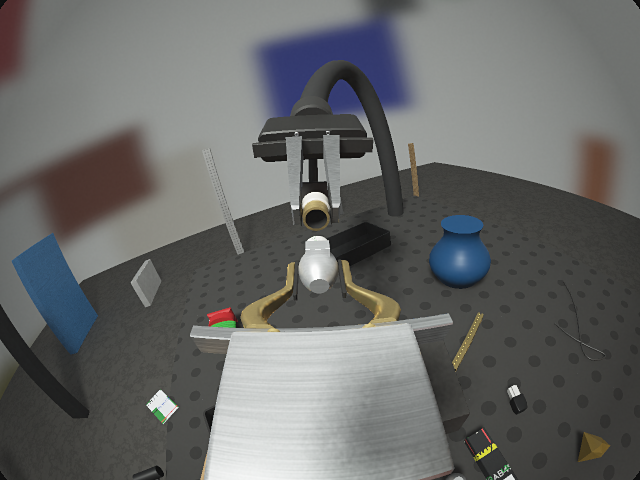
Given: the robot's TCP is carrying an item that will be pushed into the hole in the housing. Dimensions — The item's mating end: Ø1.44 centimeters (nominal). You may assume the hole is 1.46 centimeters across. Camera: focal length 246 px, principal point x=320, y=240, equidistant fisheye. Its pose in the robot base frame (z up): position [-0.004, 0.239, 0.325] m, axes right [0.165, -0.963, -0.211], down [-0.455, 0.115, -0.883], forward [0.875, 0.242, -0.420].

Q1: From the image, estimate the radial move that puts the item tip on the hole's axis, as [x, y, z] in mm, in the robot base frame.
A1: [-0.5, -1.2, 5.7]
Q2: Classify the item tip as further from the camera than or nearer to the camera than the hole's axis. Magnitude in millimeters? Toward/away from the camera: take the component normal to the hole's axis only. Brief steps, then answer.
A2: Tip at x=317, y=245, hole at x=316, y=219
Gap along the axis ≈ 22.8 mm
Pushed straight in, it lands at x=316, y=226
Its miss has a component of 7.6 px further from the camera
Scale that way ≈ 1.3 px/mm
Offset = 7.6 / 1.3 = 5.8 mm
So: Further, 5.8 mm
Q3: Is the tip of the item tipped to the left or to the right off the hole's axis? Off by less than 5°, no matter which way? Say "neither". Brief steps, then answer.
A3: Tip at x=317, y=245
30 mm back along its center line: x=318, y=278
If it were straight, that would be at x=318, y=278
The difference has a component of 0.0 px to the left
At about 2.0 px/mm, that's 0.0 / 2.0 = 0.0 mm
Its back end leans asin(0.0 / 30) = 0° that way
So: neither
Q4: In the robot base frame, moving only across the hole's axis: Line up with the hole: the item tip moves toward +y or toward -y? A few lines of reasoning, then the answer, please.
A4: Move to the right ≈ 0.0 mm, along [0.20, -0.96, -0.17]
Move further from the camera ≈ -5.8 mm, along [0.09, 0.20, -0.98]
y: 0.0 × -0.96 + -5.8 × 0.2 = -1.2 mm
So: -y
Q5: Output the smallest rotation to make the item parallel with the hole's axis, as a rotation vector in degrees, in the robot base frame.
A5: [0, 0, 0]
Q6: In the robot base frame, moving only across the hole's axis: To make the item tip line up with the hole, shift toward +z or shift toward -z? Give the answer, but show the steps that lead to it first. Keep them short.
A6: Move to the right ≈ 0.0 mm, along [0.20, -0.96, -0.17]
Move further from the camera ≈ -5.8 mm, along [0.09, 0.20, -0.98]
z: 0.0 × -0.17 + -5.8 × -0.98 = 5.7 mm
So: +z
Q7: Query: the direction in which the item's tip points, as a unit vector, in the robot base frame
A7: [0.98, 0.18, 0.13]
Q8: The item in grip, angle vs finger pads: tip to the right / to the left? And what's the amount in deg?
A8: 0°
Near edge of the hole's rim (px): x=315, y=209
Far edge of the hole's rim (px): x=316, y=228
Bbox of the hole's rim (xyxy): [305, 209, 327, 228]
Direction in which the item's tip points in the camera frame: [-0.03, -0.54, 0.84]
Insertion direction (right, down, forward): [-0.03, -0.54, 0.84]
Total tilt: 0°
